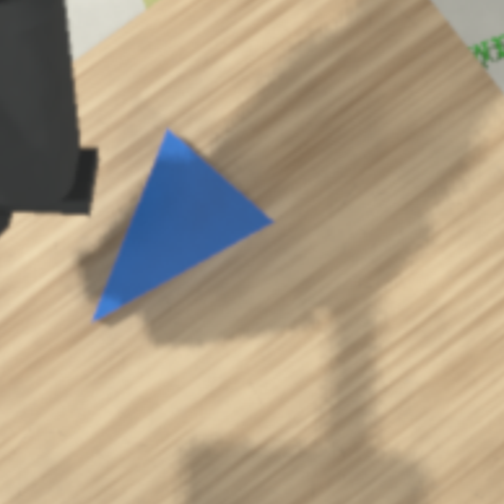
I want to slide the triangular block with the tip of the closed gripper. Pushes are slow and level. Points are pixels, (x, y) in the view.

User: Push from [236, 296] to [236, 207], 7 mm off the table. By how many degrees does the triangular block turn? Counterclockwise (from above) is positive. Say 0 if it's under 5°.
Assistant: 38
